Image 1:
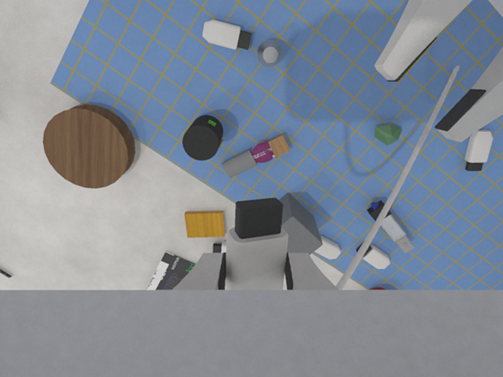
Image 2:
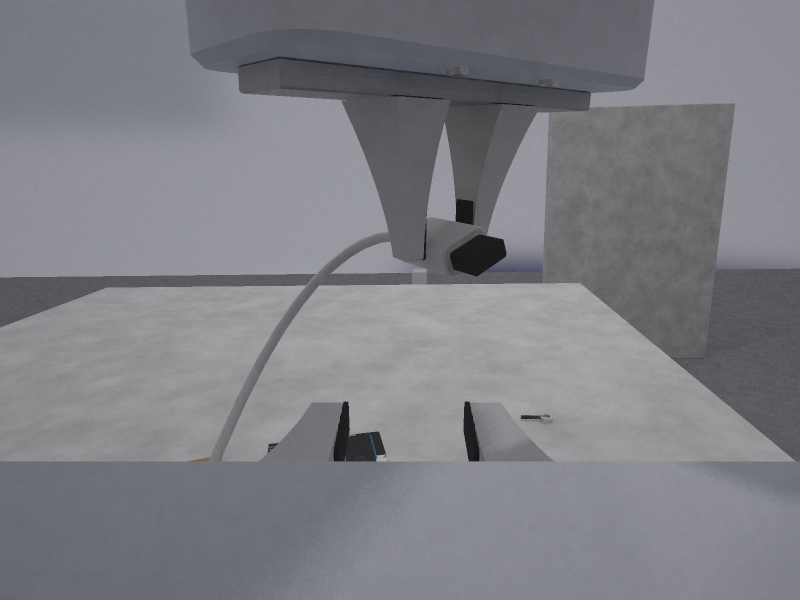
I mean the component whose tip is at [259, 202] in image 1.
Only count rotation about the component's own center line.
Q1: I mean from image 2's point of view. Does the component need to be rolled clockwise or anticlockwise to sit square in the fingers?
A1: Clockwise
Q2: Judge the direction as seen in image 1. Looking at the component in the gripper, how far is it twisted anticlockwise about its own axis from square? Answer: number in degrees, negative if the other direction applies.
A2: 21
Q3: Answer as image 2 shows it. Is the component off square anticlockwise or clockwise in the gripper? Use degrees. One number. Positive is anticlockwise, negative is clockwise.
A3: 21
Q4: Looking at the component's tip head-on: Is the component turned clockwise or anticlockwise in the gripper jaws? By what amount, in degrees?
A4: 21° anticlockwise
